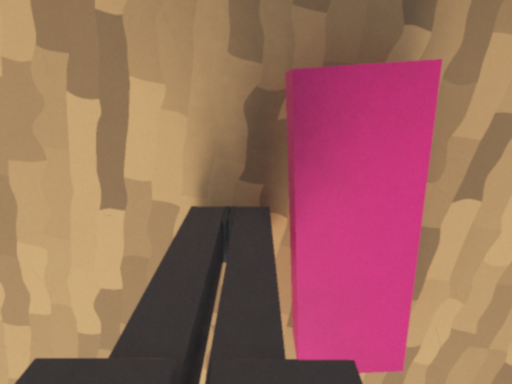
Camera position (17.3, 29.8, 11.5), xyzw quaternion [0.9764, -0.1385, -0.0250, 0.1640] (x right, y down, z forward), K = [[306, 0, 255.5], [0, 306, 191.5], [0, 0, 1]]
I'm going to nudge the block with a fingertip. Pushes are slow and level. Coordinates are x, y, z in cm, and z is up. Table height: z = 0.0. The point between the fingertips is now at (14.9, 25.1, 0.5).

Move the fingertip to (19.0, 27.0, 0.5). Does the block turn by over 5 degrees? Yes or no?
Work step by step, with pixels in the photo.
The push goes from (231, 225) to (322, 151).
In the photo, it goes mostly right.
The center of mass is at (347, 231). Projected to the push's height, it's at (343, 224).
The push's line passes above the center of mass.
Pushing right, above the center of mass, turns it clockwise.
Answer: Yes

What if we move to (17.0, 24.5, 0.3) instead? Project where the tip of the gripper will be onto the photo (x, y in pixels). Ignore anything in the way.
(285, 223)

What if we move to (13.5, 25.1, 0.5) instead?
(198, 234)

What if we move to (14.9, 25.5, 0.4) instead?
(227, 215)

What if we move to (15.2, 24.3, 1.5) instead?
(242, 254)

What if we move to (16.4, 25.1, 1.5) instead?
(269, 227)

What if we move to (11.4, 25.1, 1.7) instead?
(138, 263)

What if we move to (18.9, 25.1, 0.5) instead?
(330, 199)
